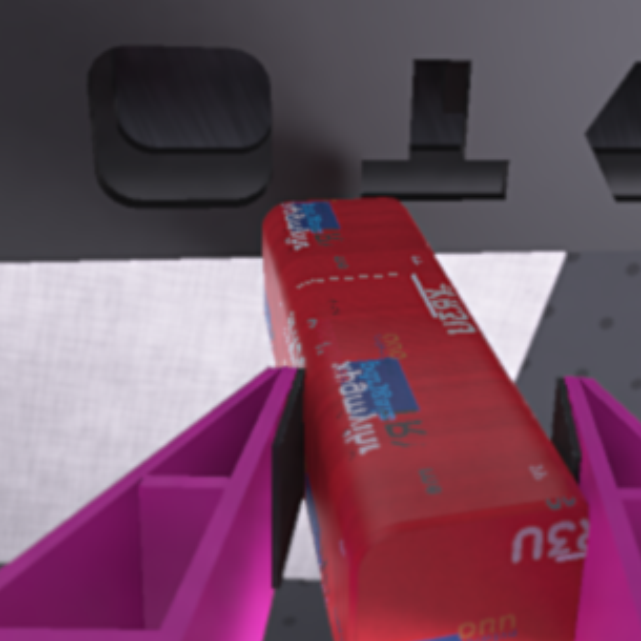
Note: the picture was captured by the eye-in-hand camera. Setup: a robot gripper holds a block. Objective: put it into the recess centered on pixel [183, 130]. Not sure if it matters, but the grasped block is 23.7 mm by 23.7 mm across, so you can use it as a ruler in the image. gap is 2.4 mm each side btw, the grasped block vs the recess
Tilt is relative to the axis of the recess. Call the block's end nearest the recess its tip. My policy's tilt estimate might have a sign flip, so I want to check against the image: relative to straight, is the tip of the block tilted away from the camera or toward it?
The tip is tilted away from the camera.
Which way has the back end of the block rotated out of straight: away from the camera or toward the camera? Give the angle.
Toward the camera, 3°
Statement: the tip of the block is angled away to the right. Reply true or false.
false
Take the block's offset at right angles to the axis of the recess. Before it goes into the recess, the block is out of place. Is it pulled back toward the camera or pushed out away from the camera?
Pushed out
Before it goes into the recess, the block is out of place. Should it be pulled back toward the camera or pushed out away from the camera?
Pulled back
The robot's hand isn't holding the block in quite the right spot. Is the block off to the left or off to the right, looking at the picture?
It's off to the right.
